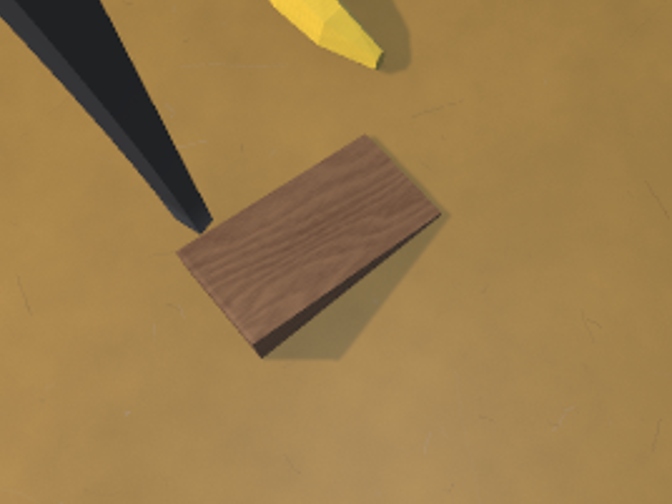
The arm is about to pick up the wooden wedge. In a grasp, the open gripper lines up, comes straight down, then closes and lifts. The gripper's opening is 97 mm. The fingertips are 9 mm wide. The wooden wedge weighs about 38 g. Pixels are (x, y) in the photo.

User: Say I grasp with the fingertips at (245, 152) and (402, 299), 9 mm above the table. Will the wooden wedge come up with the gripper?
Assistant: Yes.
